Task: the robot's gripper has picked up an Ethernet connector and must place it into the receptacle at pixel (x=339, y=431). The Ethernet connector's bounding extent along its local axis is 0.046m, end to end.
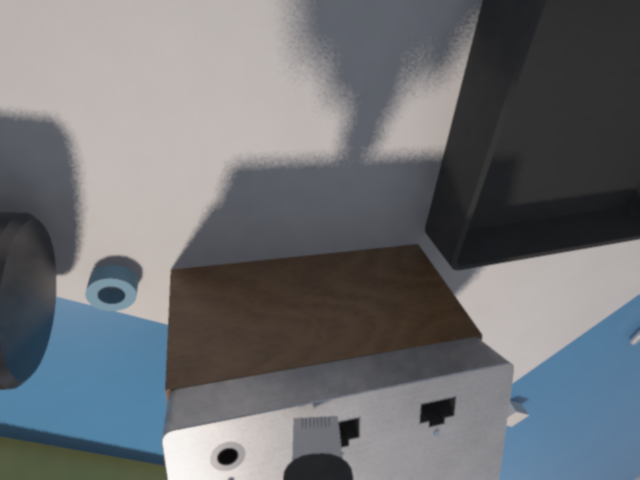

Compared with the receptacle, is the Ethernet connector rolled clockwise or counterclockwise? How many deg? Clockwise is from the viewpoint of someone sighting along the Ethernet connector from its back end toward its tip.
counterclockwise, 1°
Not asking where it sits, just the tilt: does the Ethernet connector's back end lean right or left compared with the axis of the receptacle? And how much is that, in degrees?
left, 13°
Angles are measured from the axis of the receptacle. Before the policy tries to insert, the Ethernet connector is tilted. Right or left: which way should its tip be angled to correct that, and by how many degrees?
Left, 13 degrees
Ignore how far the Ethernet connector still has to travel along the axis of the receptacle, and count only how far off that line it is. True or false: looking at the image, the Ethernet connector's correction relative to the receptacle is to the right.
True
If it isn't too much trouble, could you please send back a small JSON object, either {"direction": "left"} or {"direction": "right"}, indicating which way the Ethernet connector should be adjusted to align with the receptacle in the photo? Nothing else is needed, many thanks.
{"direction": "right"}
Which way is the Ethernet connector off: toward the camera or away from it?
Toward the camera, 10.9 mm.
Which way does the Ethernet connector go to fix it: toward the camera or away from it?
Away from the camera, 10.9 mm.
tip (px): [315, 426]
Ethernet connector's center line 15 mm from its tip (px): [317, 476]
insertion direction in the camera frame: [-0.26, -0.26, 0.93]
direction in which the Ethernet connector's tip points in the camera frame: [-0.03, -0.30, 0.95]
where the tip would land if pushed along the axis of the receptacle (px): [310, 412]
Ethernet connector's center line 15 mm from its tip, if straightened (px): [332, 472]
